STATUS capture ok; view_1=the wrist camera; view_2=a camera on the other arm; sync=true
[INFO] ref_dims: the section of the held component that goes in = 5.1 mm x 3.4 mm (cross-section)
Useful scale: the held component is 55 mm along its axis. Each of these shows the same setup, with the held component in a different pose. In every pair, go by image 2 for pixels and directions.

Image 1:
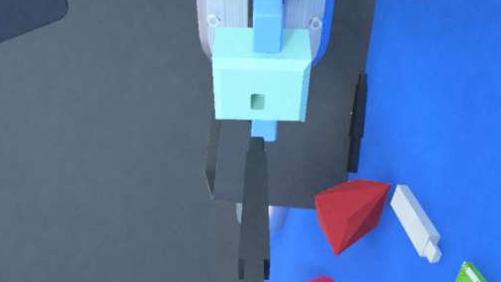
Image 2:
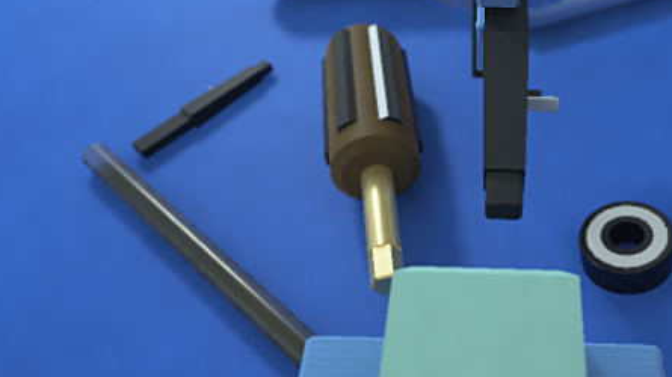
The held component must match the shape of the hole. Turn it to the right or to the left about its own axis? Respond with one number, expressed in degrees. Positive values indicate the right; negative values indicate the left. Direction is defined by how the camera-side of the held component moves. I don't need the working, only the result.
0
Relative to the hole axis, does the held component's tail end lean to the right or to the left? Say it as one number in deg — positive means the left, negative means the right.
0
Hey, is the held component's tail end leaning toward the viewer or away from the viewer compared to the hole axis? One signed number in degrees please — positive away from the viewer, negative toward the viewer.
0
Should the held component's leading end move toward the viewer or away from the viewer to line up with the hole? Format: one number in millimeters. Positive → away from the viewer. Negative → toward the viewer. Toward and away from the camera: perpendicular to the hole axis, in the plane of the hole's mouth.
0

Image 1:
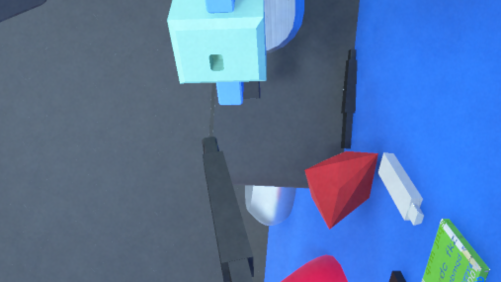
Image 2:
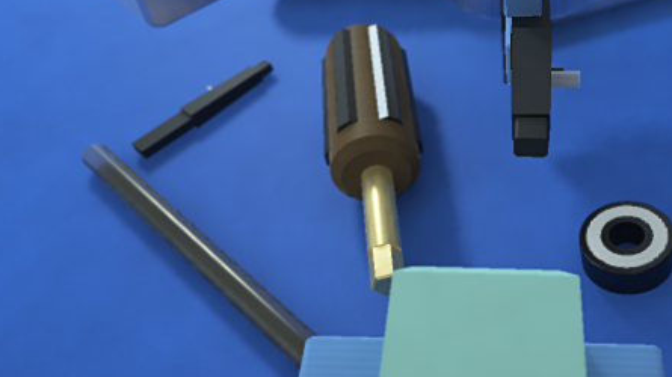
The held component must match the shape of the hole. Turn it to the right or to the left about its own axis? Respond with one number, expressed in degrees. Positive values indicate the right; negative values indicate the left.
2
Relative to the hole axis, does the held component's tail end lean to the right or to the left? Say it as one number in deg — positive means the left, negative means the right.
-1
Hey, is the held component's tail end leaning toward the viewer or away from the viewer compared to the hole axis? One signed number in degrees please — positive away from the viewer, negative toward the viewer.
13

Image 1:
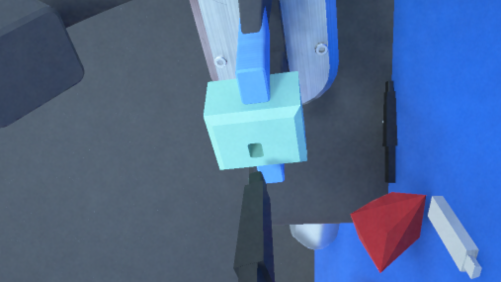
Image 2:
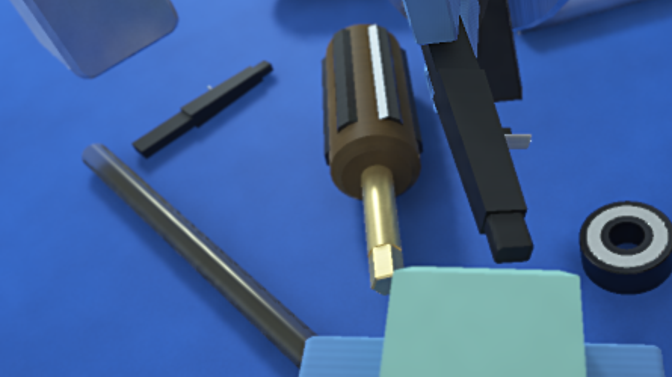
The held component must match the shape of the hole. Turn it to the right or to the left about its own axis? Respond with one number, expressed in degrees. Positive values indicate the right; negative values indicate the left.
-10
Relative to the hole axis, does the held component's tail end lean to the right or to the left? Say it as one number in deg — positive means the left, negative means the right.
15
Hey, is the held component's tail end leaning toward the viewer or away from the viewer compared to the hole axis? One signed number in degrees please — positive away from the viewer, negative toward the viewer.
2
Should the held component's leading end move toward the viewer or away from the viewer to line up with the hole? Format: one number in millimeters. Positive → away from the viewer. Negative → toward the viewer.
-1

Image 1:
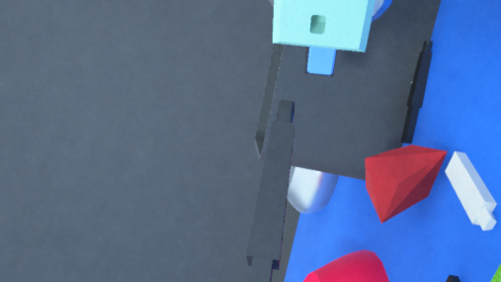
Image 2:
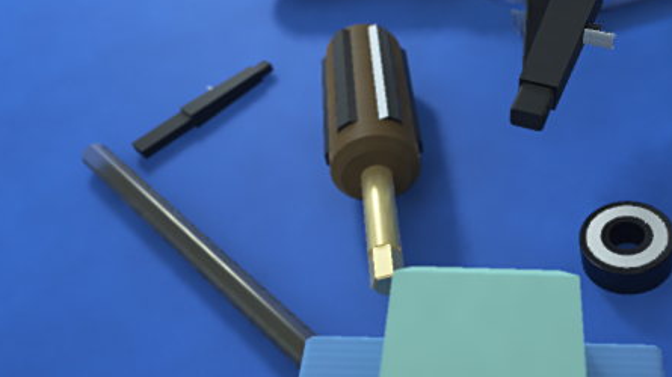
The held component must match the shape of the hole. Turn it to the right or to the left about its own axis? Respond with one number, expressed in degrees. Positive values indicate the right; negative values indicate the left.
0
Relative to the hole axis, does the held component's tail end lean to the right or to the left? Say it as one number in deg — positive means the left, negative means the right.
-17
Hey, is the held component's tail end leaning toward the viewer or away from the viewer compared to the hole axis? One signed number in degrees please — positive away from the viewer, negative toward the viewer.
0
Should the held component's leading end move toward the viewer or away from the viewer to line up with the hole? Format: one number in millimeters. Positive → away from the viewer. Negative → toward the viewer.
4

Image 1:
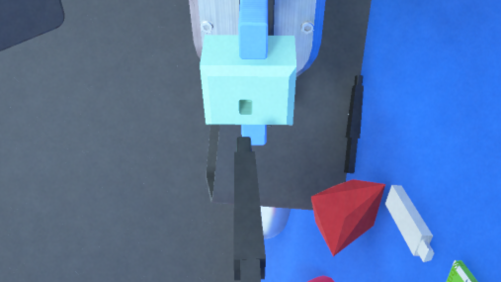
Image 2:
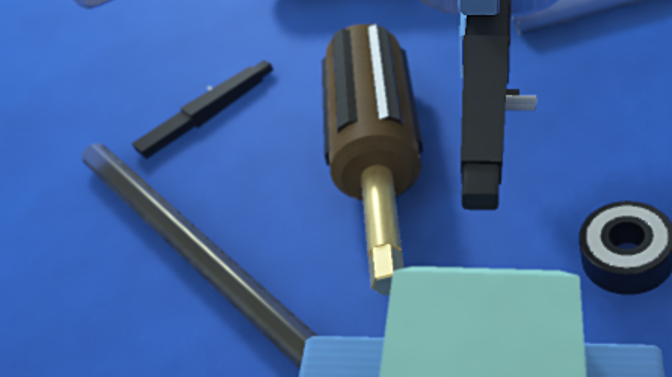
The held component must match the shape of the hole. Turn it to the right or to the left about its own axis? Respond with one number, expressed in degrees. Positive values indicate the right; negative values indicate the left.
1
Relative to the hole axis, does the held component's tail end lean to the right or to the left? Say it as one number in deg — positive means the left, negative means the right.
0
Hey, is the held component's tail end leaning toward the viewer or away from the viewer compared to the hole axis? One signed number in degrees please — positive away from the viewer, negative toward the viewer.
4
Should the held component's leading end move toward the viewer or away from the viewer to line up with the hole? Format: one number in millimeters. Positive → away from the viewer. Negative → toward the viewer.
0
